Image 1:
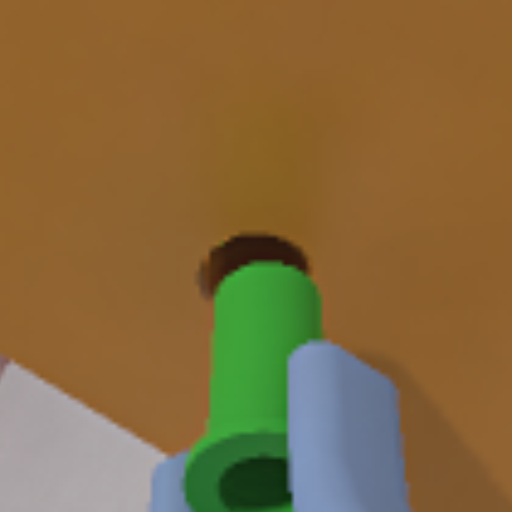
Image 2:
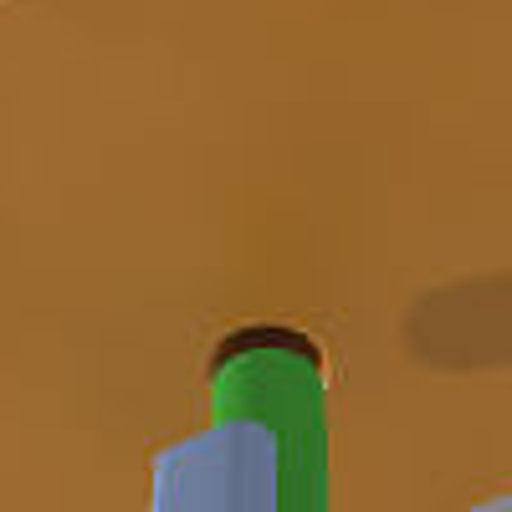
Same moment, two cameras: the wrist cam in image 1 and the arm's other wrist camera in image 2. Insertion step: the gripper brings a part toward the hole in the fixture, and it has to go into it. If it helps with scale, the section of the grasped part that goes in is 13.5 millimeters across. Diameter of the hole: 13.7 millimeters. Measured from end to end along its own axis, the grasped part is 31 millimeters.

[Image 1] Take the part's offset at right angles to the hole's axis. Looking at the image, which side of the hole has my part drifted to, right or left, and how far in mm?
Right, 1.5 mm
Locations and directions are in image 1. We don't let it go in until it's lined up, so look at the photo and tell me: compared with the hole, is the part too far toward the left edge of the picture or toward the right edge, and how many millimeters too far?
Toward the right edge, 1.5 mm
